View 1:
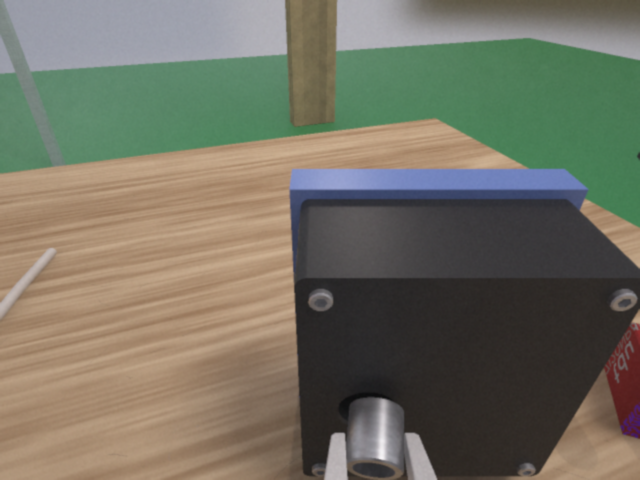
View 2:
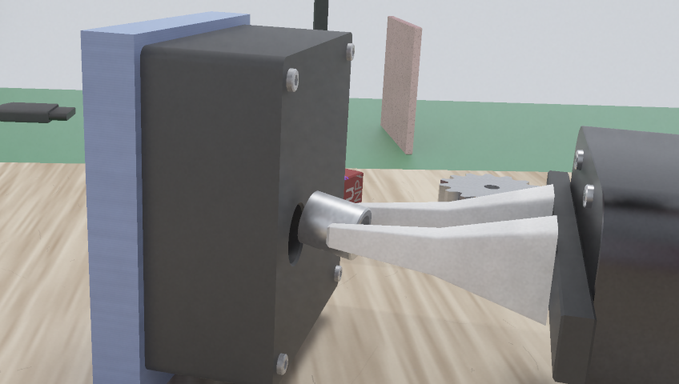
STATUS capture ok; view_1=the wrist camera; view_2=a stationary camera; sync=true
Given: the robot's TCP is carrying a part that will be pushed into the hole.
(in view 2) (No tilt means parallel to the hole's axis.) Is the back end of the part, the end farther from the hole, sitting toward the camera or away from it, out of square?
Toward the camera
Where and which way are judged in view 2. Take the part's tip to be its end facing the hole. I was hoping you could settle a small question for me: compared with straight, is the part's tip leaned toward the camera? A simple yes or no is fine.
No
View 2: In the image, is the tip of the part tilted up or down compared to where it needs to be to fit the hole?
up
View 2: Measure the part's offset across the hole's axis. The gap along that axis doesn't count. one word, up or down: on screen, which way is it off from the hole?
up
